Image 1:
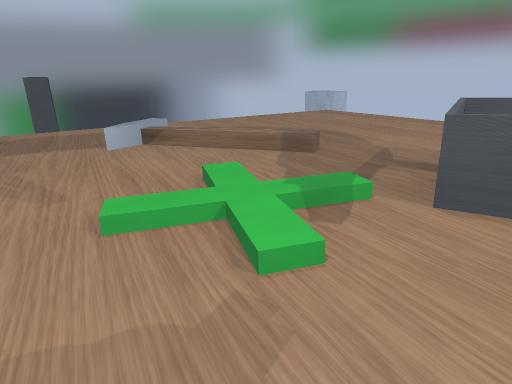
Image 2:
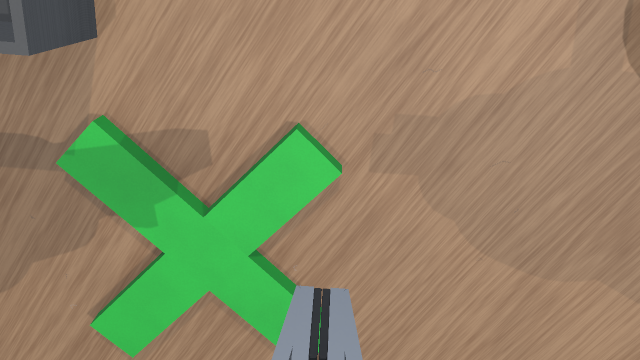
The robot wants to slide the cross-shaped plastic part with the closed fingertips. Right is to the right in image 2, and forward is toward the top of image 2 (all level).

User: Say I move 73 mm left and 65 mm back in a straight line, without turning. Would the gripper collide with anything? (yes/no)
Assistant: no
